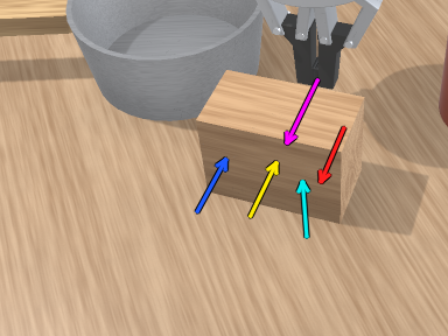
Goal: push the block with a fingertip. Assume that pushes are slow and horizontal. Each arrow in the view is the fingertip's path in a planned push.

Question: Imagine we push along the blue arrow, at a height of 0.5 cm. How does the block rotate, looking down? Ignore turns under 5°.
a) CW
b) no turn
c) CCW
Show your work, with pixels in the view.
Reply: The push goes from (197, 211) to (225, 159).
In the view, it goes mostly up.
The center of mass is at (282, 146). Projected to the push's height, it's at (284, 175).
The push's line passes left of the center of mass.
Pushing up, left of the center of mass, turns it clockwise.
Answer: a
